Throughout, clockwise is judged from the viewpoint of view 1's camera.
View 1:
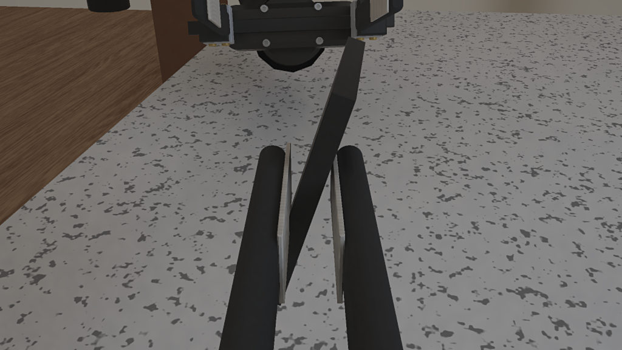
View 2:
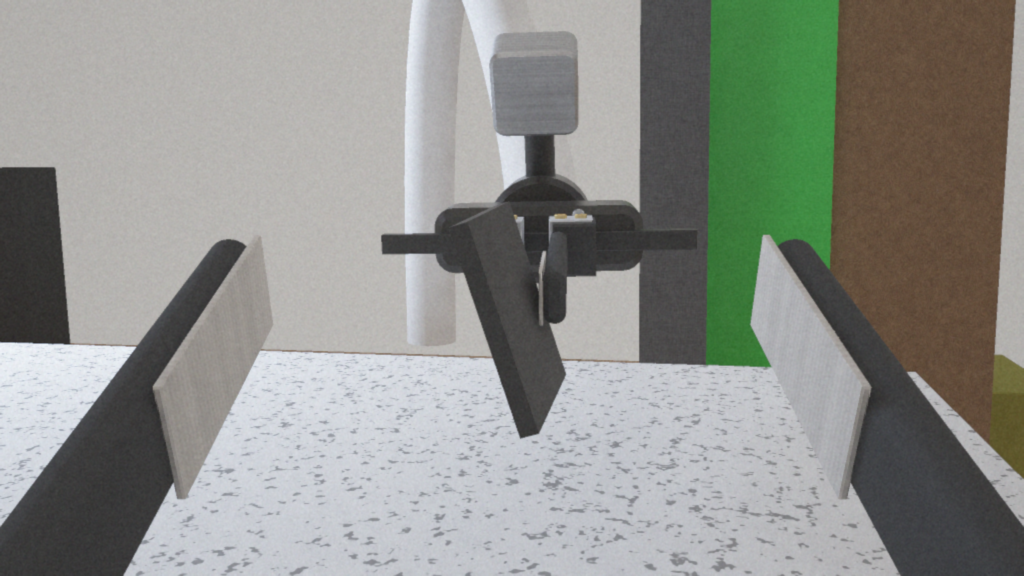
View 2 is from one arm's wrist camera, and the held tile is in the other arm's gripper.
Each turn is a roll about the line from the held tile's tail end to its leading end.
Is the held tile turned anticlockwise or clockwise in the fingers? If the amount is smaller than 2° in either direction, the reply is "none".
Clockwise

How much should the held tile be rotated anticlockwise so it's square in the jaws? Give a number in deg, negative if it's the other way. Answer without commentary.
+17
